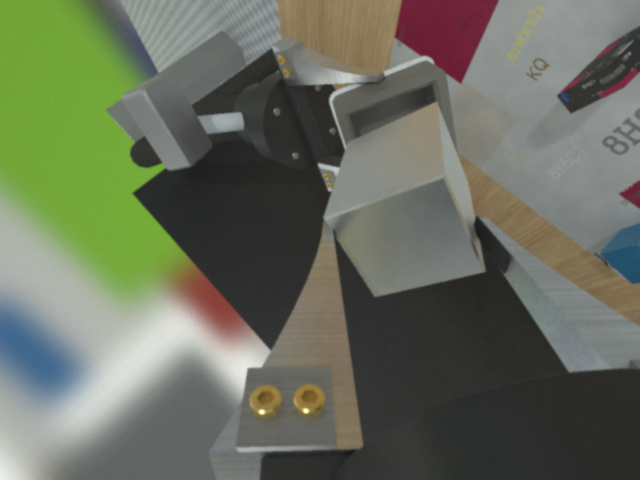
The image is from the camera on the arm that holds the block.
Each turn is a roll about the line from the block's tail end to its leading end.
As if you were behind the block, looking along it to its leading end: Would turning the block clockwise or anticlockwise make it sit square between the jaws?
Clockwise

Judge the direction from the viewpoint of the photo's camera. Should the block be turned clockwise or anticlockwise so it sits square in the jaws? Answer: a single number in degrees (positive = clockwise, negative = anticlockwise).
31
